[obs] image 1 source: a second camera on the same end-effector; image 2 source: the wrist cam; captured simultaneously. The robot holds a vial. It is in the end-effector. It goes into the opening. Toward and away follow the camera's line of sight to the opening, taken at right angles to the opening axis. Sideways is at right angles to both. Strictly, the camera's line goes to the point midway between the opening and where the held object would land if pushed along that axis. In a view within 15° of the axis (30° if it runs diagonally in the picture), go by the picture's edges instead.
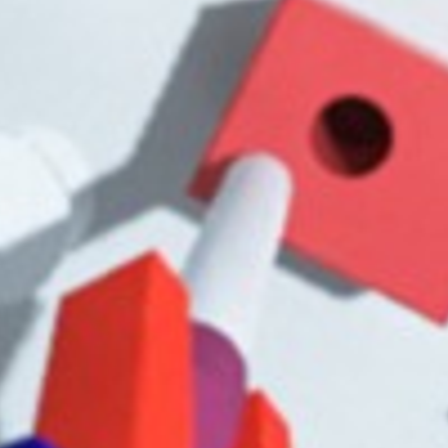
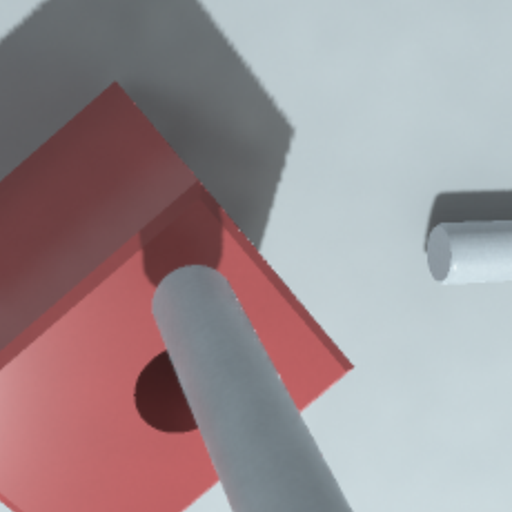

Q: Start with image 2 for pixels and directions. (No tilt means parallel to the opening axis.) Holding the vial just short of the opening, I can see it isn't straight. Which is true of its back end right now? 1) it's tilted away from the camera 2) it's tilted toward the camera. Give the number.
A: 2

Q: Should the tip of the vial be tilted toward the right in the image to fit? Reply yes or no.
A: no
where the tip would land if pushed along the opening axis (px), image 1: [262, 179]
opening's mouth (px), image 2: [182, 390]
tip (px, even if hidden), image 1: [258, 185]
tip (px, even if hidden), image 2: [192, 301]

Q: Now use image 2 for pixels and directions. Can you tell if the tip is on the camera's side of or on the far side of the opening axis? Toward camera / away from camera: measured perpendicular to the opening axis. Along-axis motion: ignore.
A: camera's side

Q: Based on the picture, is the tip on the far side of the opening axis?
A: no
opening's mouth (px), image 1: [351, 136]
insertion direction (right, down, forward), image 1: [0.18, -0.24, 0.95]
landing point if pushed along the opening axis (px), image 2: [179, 282]
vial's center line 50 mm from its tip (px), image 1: [220, 286]
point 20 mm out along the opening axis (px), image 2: [222, 455]
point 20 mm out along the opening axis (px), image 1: [347, 152]
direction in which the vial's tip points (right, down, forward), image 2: [-0.29, -0.52, 0.80]
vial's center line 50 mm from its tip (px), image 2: [275, 477]
